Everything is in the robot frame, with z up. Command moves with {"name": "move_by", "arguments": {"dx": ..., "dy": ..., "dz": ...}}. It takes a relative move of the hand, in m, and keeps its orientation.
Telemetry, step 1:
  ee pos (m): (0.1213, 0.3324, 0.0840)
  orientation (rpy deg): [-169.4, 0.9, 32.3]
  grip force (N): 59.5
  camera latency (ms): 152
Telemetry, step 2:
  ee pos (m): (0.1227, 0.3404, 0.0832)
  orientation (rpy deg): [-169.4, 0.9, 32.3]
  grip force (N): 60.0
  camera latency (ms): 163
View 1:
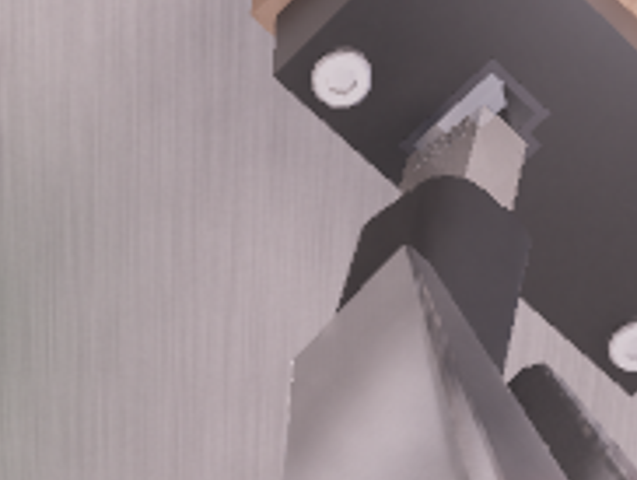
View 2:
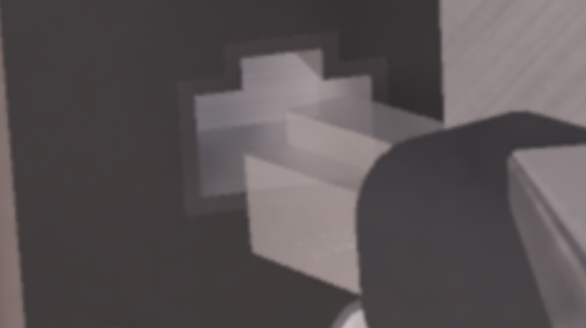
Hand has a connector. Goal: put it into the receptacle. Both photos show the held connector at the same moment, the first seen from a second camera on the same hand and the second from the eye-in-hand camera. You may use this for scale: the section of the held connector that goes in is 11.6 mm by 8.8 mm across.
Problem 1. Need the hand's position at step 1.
(0.1213, 0.3324, 0.0840)
